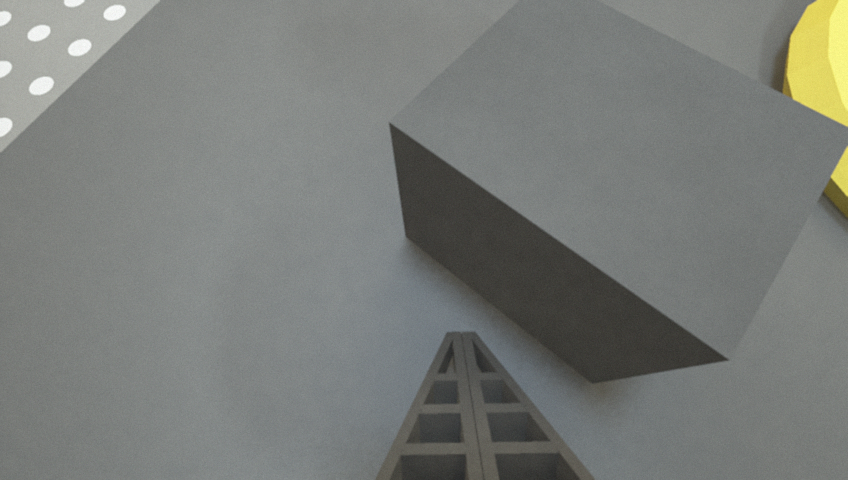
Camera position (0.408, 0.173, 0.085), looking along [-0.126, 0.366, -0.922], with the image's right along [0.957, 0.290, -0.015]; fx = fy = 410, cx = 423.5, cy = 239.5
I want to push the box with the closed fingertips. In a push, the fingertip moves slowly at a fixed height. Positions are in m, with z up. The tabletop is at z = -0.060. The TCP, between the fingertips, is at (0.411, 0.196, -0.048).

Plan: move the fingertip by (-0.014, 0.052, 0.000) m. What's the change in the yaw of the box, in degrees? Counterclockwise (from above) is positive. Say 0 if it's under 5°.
-24

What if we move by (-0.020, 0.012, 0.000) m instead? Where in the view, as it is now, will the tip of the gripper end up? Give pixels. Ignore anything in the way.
(411, 286)
